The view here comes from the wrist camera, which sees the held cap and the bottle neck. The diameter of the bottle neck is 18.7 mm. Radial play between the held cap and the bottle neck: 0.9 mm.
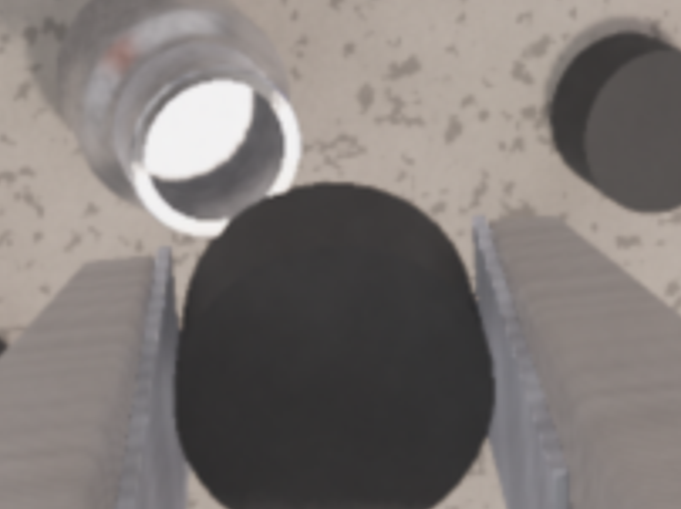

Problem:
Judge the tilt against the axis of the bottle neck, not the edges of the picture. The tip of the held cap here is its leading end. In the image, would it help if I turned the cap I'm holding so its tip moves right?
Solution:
No
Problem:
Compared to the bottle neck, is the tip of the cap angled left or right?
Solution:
Right.
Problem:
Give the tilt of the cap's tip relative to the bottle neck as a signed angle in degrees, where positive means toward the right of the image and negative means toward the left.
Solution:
+14°
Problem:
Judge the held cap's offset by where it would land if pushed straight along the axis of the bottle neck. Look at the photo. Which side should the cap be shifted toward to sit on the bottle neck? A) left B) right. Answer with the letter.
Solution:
B
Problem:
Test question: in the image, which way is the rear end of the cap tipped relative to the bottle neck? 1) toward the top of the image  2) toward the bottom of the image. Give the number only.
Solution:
2
